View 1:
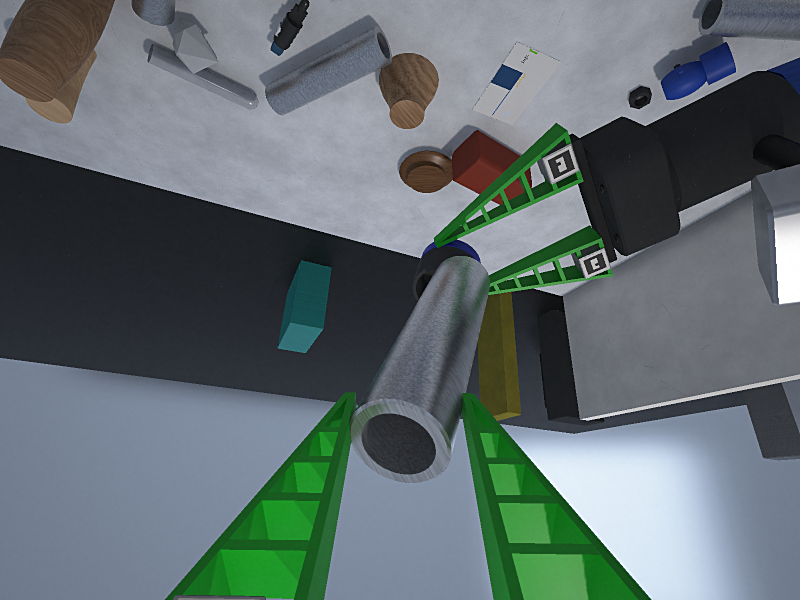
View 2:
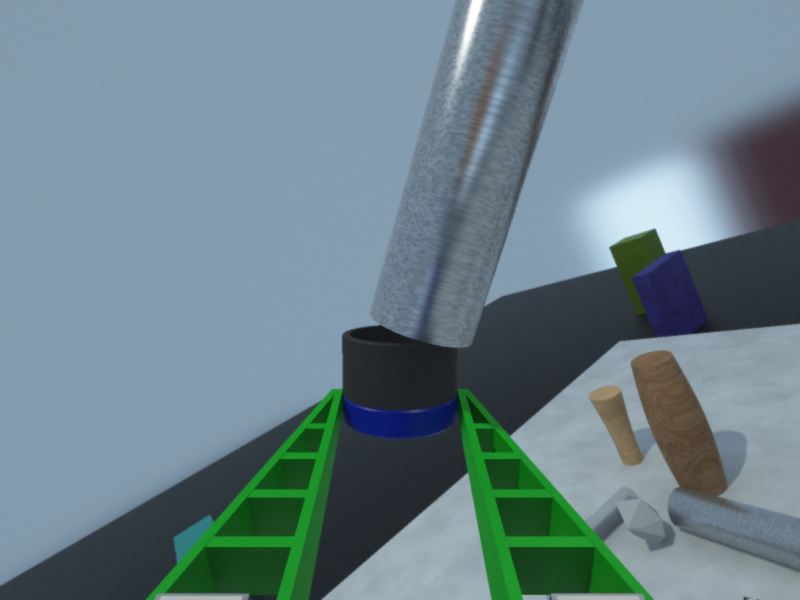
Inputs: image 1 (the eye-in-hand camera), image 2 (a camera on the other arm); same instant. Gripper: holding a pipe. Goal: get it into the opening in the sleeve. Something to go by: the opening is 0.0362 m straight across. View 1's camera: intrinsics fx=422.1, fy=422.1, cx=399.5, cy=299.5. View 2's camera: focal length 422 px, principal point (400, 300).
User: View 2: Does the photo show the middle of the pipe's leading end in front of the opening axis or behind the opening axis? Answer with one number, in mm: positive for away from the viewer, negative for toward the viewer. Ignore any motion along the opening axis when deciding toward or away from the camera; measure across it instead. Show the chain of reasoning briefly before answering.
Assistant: View 2: tip at (420, 326), opening at (400, 333)
View 1: tip at (461, 282), opening at (443, 291)
Let g be the gap along the axis, d the offset away from view 2's camera, and s the offset to the right in view 2
s ≈ 7.0 mm
In view 2 it looks 2.2 mm out along the axis: 0.98 g + 0.17 d = 2.2
In view 1 it looks 8.9 mm across the axis (right is positive): -0.82 d - 0.58 s = 8.9
Solving: g = 5.0 mm, d = -15.8 mm
Answer: -15.8
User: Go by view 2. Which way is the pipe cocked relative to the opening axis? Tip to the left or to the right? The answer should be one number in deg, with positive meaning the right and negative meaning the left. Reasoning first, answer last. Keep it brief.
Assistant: Tip at (420, 326)
50 mm back along its center line: (467, 169)
If it were straight, that would be at (421, 165)
The difference has a component of 45.2 px to the right
At about 3.31 px/mm, that's 45.2 / 3.31 = 13.7 mm
Its tail end leans asin(13.7 / 50) = 16° that way, so its tip points to the left
Answer: -16
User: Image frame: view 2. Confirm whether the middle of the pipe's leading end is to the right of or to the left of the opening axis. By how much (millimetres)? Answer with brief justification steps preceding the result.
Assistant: Tip at (420, 326), opening at (400, 333)
Gap along the axis ≈ 5.0 mm
Pushed straight in, it lands at (420, 341)
Its miss has a component of 20.5 px to the right
Scale that way ≈ 2.95 px/mm
Offset = 20.5 / 2.95 = 6.9 mm
Answer: Right, 6.9 mm
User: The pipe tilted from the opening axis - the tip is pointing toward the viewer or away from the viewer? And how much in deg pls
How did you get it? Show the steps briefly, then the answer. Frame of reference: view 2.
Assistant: If it were straight, the pipe would be seen about 81° from end-on
It's seen about 76° from end-on
Its tail end leans 81 - 76 = 5° toward the viewer, so its tip points away from the viewer
Answer: Away, 5 degrees
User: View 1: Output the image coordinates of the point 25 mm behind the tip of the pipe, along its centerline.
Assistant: (454, 299)
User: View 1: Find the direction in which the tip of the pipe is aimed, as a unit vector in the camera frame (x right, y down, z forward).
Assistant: [0.27, -0.41, 0.87]
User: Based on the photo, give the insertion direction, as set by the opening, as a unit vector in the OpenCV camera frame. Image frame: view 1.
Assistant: [0.24, -0.65, 0.72]
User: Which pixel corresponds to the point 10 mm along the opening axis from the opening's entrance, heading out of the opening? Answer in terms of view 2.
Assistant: (400, 305)
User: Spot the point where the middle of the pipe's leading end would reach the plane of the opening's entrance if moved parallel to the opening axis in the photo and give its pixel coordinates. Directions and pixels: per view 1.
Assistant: (462, 277)
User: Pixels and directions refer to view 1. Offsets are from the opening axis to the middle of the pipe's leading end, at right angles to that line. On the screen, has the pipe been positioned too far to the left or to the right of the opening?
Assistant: It has been positioned too far to the right.
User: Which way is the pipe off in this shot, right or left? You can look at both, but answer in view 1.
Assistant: It's off to the right.
